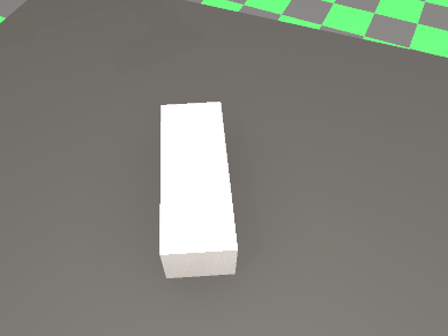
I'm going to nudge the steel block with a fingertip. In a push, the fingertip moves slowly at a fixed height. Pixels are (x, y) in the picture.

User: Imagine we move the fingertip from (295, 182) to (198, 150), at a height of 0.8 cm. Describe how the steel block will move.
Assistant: It slides, and turns counterclockwise by about 25° (seen from above).
